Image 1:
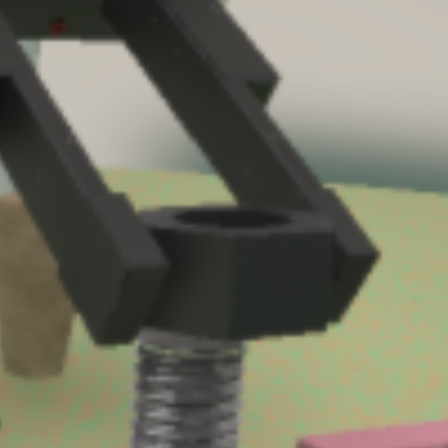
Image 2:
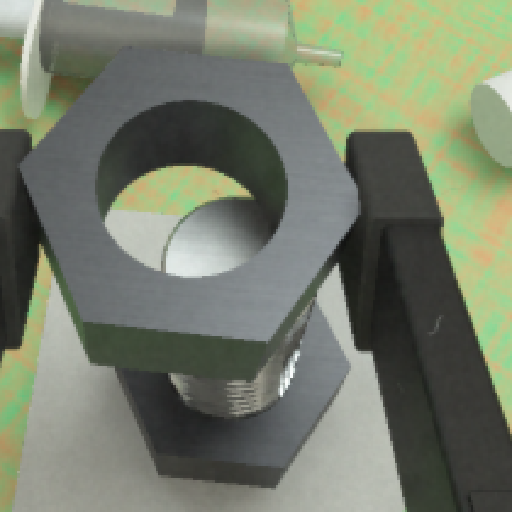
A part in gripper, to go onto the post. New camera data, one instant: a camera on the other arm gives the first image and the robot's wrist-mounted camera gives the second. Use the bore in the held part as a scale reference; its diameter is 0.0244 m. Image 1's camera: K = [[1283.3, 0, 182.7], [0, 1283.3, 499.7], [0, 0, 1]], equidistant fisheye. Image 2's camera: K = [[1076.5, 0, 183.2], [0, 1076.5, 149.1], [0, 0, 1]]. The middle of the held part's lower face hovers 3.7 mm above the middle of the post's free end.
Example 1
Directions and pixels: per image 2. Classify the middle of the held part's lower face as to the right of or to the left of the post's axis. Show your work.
Leading end at (186, 242), post at (240, 265)
Gap along the axis ≈ 3.7 mm
Pushed straight on, it lands at (186, 252)
Its miss has a component of 54.7 px to the left
Scale that way ≈ 6.83 px/mm
Offset = 54.7 / 6.83 = 8.0 mm
=> left

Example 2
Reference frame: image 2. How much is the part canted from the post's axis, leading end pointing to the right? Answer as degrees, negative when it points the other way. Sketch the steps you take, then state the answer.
Leading end at (186, 242)
20 mm back along its center line: (191, 186)
If it were straight, that would be at (186, 182)
The difference has a component of 5.8 px to the right
At about 7.86 px/mm, that's 5.8 / 7.86 = 0.7 mm
Its back end leans asin(0.7 / 20) = 2° that way, so its leading end points to the left
=> -2

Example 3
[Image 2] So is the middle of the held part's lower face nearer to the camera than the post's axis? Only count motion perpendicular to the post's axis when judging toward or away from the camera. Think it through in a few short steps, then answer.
Image 2: leading end at (186, 242), post at (240, 265)
Image 1: leading end at (230, 316), post at (191, 335)
Let g be the gap along the axis, d the offset away from image 2's camera, and s the offset to the right in image 2
s ≈ -8.0 mm
In image 2 it looks 2.3 mm out along the axis: 0.37 g + 0.93 d + 0.06 s = 2.3
In image 1 it looks 4.3 mm out along the axis: 0.97 g - 0.21 d - 0.12 s = 4.3
Solving: g = 3.8 mm, d = 1.5 mm
=> no

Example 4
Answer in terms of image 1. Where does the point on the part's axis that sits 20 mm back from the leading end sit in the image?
(232, 220)

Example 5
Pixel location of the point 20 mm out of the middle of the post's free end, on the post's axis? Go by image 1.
(197, 238)

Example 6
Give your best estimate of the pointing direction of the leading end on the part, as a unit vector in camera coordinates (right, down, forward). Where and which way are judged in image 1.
[-0.02, 0.93, 0.36]

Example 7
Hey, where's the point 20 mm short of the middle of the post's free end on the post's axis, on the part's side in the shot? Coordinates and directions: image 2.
(247, 209)

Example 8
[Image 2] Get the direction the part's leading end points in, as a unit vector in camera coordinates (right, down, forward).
[-0.03, 0.44, 0.90]

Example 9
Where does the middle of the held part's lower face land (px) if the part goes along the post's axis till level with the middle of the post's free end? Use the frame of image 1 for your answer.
(228, 334)
